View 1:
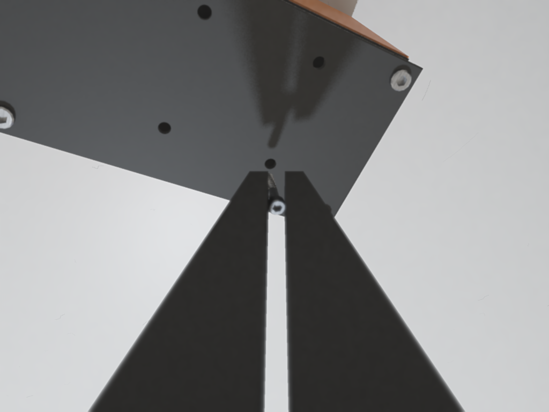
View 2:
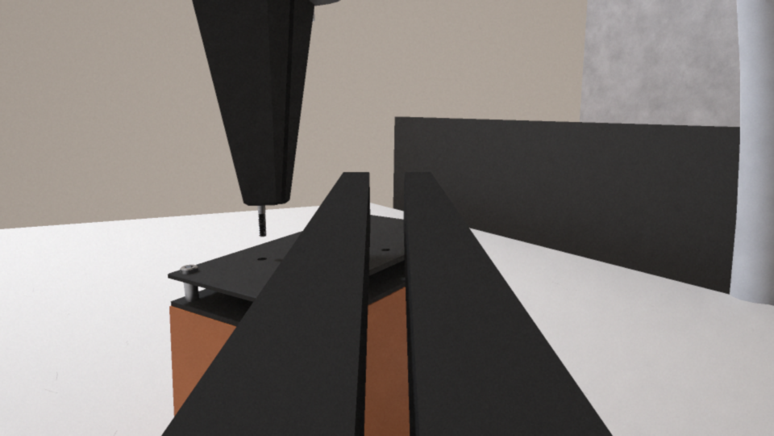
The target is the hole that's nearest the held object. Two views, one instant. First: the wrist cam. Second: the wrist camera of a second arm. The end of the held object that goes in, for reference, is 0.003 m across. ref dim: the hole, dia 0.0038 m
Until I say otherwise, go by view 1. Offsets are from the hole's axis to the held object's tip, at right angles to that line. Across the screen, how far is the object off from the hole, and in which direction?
1.8 mm to the left
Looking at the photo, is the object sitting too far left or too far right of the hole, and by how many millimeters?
Too far left, 1.8 mm
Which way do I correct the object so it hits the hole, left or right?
right
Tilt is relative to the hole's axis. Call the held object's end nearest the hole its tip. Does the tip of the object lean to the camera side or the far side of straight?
It leans to the far side, by 2°.
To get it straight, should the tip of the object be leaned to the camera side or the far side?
Lean it 2° to the camera side.
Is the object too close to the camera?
Yes.
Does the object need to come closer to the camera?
No.
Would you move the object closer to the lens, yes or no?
No
